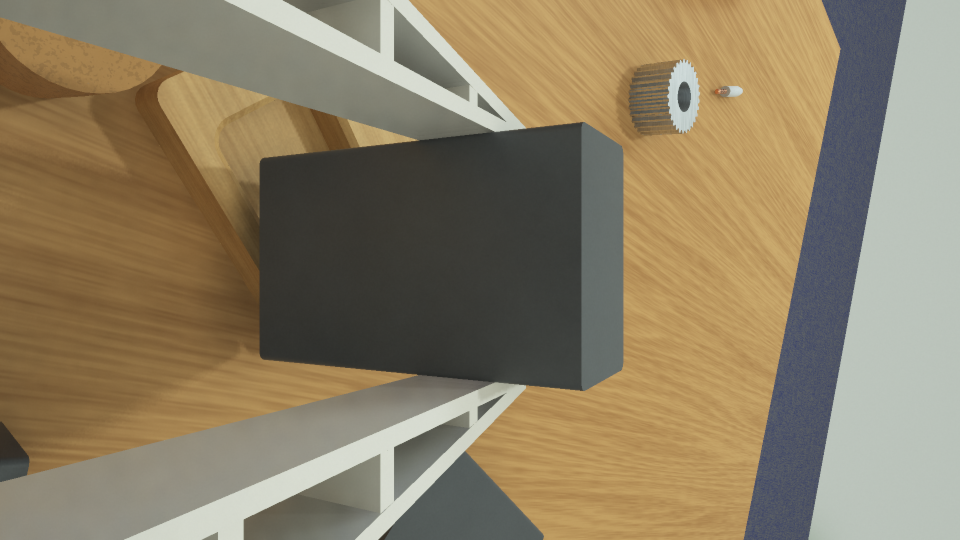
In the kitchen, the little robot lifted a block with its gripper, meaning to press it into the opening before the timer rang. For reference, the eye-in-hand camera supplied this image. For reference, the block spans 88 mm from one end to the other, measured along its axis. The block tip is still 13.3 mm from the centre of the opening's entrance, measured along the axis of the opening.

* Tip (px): [302, 259]
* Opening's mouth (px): [318, 196]
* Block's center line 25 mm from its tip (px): [373, 258]
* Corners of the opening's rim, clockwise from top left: [213, 132], [321, 76], [399, 244], [315, 311]
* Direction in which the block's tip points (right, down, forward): [-0.88, 0.00, 0.47]
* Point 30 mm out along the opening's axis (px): [378, 198]
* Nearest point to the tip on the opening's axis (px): [343, 197]
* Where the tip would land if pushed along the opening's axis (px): [278, 255]
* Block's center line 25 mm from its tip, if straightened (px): [354, 268]

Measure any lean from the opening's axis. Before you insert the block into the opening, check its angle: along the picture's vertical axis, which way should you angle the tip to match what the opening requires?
Up

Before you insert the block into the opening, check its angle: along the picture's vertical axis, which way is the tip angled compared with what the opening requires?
Down

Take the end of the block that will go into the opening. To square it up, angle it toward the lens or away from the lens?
Away from the lens

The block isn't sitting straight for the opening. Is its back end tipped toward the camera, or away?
Away

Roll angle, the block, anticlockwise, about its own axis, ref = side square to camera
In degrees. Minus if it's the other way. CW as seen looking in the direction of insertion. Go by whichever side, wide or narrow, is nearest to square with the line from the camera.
-1

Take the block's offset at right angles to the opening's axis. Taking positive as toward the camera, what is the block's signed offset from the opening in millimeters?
+11.8 mm

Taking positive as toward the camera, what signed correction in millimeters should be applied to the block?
-11.8 mm

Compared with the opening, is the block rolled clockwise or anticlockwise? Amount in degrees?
35 deg clockwise

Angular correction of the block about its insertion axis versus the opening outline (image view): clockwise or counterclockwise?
counterclockwise
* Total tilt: 16 deg
